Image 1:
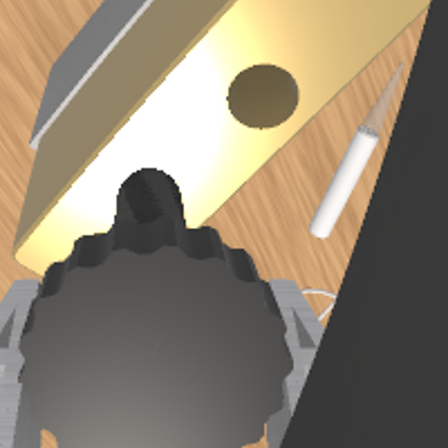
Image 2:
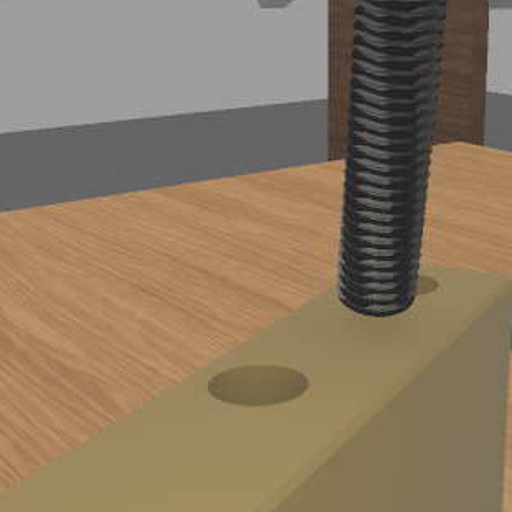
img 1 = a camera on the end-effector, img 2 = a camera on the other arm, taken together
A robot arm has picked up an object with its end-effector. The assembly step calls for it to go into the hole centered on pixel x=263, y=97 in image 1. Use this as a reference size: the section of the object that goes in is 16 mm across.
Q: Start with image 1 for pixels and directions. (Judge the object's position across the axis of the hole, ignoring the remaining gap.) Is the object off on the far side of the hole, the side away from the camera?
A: Yes

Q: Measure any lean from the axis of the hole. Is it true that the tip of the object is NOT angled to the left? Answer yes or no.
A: no

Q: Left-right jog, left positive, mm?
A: -30.2 mm

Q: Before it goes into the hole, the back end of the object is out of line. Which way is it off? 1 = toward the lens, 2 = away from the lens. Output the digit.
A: 1

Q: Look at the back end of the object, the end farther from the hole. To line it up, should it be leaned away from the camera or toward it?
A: Away

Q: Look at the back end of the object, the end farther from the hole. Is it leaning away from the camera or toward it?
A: Toward it
